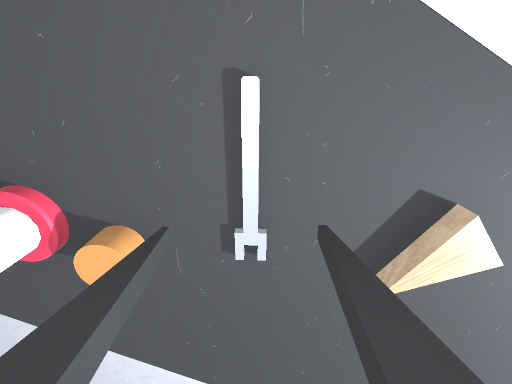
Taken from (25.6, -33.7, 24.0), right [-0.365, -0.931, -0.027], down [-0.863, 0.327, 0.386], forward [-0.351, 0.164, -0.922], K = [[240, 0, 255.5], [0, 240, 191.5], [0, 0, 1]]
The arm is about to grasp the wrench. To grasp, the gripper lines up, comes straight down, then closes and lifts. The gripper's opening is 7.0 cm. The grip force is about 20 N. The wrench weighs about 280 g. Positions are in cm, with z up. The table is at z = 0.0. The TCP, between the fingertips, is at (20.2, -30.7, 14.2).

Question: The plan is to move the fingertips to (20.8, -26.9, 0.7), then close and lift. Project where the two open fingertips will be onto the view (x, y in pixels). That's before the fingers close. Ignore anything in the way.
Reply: (182, 166) and (250, 165)

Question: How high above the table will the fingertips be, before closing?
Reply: 0.7 cm

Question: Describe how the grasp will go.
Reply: A finger hits the wrench on the way in.

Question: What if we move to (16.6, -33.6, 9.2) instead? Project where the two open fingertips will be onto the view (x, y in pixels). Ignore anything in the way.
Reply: (256, 222) and (356, 221)

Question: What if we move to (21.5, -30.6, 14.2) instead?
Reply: (155, 209) and (306, 207)

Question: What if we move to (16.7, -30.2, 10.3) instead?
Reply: (209, 245) and (312, 245)

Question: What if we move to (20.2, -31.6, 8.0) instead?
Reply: (212, 182) and (311, 180)
